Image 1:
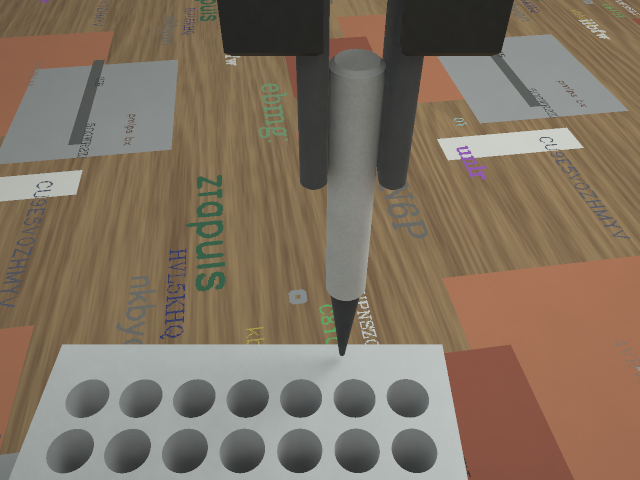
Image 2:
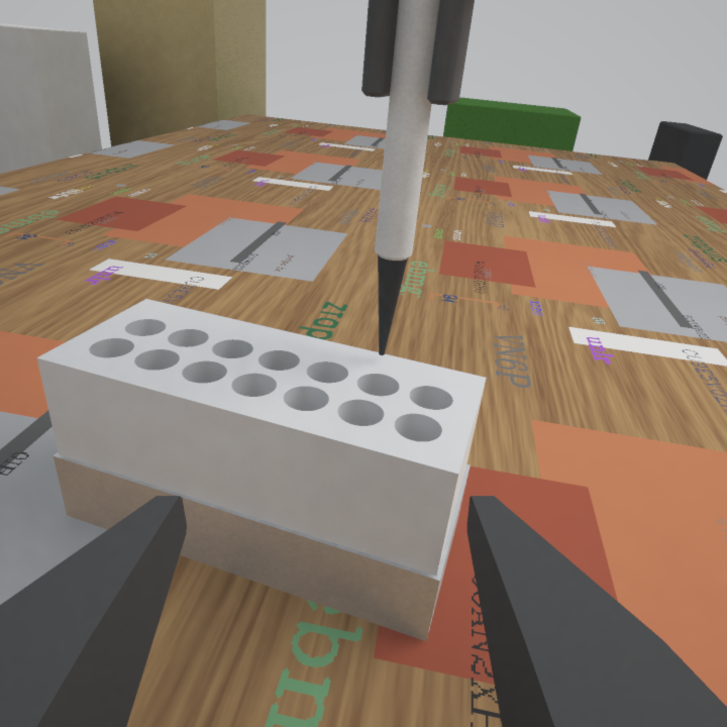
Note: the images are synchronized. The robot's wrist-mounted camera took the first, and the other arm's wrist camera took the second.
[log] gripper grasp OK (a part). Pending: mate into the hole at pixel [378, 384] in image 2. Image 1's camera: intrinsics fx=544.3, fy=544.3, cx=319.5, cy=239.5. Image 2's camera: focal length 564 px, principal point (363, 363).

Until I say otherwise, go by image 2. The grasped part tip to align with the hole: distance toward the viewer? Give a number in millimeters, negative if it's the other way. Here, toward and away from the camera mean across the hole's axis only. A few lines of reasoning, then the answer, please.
Image 2: tip at (381, 354), hole at (378, 384)
Image 1: tip at (342, 353), hole at (354, 397)
Let g be the gap along the axis, d the offset away from image 2's camera, and s the offset to the right in image 2
s ≈ 0.0 mm
In image 2 it looks 9.1 mm out along the axis: 0.86 g + 0.52 d = 9.1
In image 1 it looks 12.3 mm out along the axis: 0.48 g + 0.82 d + 0.31 s = 12.3
Solving: g = 2.3 mm, d = 13.6 mm
Final answer: 13.6

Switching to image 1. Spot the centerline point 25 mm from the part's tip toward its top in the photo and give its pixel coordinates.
(344, 301)

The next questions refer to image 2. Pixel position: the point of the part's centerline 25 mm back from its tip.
(390, 275)

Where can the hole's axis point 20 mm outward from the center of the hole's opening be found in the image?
(385, 319)

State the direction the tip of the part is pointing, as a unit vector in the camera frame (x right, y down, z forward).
[-0.08, 0.87, 0.49]

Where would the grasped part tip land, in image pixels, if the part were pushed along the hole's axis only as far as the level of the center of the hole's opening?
(380, 361)

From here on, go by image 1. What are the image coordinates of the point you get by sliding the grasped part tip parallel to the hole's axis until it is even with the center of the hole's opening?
(341, 358)

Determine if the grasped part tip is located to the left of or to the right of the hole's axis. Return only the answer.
left
